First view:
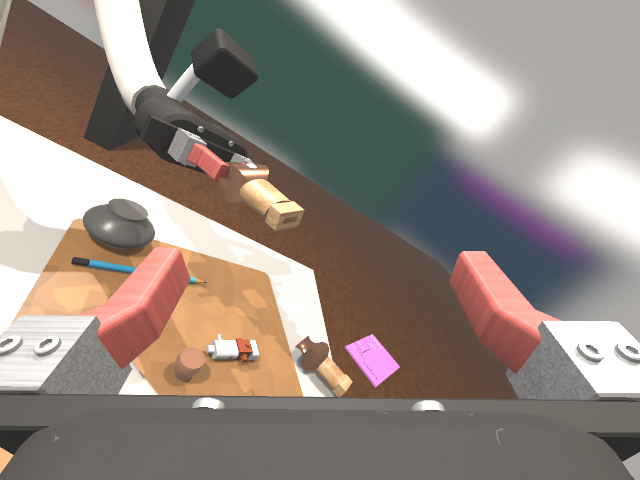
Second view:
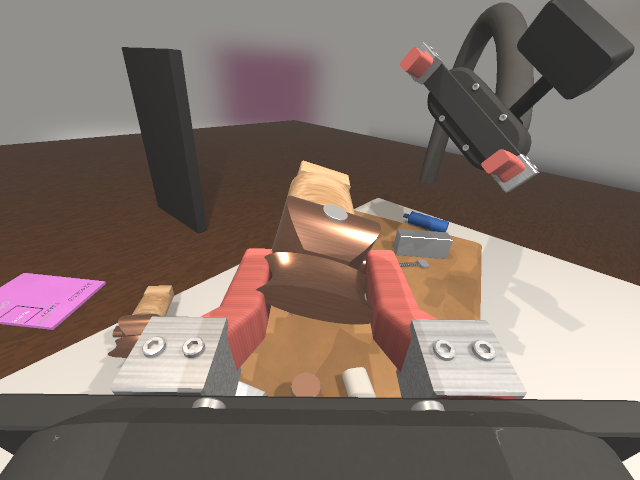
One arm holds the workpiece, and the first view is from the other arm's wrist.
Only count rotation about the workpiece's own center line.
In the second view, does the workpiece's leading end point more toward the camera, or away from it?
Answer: away
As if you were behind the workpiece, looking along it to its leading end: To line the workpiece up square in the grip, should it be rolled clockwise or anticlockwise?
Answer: anticlockwise
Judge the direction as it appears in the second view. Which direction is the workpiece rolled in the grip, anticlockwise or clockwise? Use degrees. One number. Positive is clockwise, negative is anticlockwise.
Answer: 18
